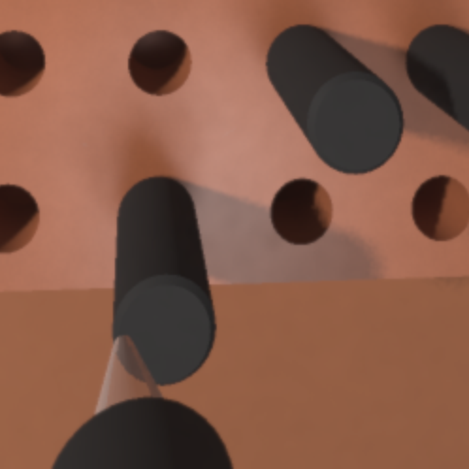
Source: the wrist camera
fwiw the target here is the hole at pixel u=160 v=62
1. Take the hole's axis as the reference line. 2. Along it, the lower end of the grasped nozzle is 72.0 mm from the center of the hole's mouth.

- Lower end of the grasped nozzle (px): (123, 345)
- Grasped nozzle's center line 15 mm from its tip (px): (133, 442)
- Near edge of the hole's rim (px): (158, 30)
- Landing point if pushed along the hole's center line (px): (127, 124)
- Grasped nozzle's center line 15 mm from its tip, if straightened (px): (121, 450)
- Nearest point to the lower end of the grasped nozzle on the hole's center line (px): (183, 227)
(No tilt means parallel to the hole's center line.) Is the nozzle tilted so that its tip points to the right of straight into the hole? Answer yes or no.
no
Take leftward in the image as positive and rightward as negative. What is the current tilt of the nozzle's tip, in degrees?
4.2°
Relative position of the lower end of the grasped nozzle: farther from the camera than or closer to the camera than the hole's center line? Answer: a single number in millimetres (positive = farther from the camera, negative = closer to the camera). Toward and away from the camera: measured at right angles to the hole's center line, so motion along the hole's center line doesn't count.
11.7
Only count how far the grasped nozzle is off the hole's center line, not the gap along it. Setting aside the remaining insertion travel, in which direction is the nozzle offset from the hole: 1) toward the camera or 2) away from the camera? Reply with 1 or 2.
2
